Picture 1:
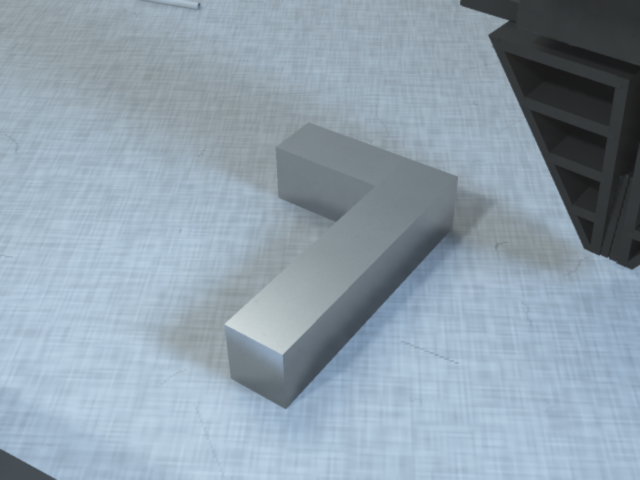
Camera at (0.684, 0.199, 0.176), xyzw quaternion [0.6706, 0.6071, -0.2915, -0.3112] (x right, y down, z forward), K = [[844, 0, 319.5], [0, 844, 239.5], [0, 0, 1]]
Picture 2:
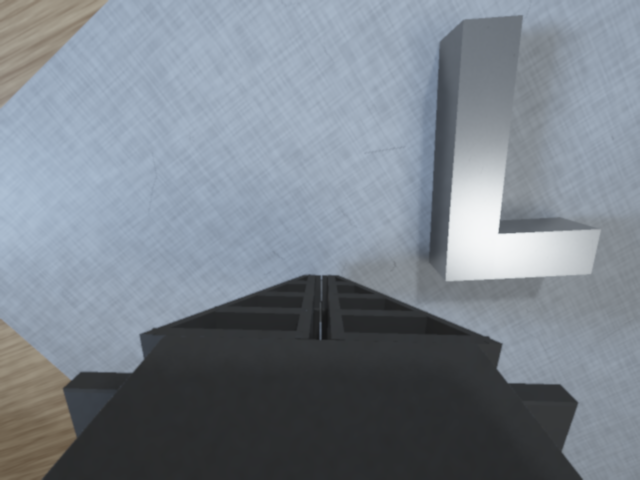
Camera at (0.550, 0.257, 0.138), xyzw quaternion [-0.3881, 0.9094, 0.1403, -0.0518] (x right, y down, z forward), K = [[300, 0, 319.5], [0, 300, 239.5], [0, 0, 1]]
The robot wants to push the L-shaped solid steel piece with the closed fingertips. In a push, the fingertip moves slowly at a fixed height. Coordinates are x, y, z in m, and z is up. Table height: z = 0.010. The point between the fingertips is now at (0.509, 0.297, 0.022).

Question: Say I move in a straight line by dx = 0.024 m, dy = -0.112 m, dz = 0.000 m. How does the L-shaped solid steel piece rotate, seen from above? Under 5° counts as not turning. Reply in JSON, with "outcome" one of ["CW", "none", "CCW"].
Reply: {"outcome": "CW"}

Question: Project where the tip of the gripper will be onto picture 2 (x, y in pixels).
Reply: (517, 29)

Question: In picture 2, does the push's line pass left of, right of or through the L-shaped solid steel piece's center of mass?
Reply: Left of it
